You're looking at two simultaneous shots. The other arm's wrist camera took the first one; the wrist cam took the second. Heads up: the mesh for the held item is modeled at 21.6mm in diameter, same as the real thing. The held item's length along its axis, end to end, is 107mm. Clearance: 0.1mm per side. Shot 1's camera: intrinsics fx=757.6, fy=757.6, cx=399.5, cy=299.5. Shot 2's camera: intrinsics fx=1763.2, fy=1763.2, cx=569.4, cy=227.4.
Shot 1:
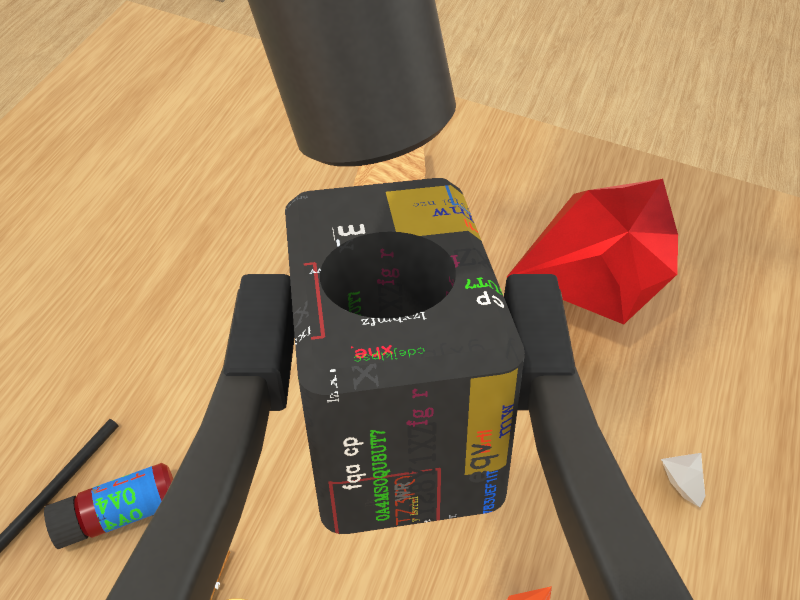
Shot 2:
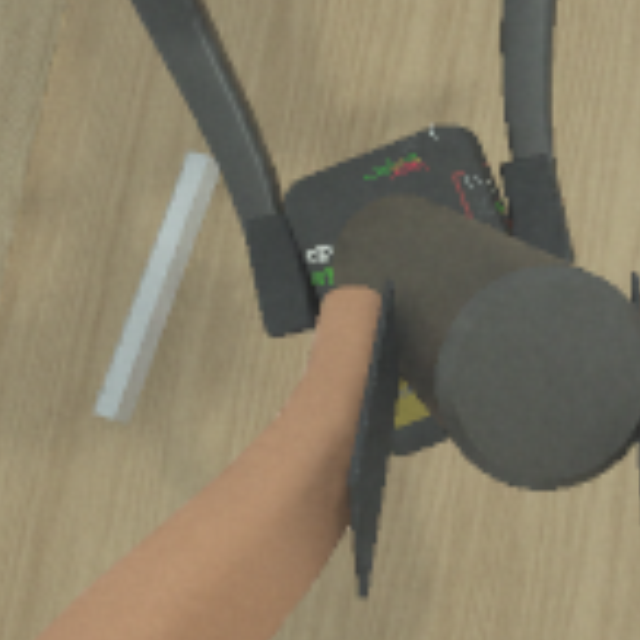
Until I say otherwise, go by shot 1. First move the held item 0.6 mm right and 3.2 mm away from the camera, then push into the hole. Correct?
No. Swing the held item's back end 12 deg right and 5 deg toward the camera, pivoting on its leading end. Then make that move, and push it straight in.
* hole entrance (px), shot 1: (387, 272)
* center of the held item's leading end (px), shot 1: (378, 131)
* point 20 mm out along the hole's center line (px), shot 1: (383, 164)
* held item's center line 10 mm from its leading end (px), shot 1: (358, 59)
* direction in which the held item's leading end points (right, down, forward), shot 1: [0.23, 0.78, 0.58]
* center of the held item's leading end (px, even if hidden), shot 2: (401, 264)
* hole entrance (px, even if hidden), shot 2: (419, 272)
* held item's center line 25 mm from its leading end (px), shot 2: (425, 282)
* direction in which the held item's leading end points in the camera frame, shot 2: [-0.22, -0.08, 0.97]
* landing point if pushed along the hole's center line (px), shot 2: (417, 253)
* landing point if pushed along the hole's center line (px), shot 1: (384, 285)
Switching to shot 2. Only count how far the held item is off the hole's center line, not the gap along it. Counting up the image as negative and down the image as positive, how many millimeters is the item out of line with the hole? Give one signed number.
-3.3 mm
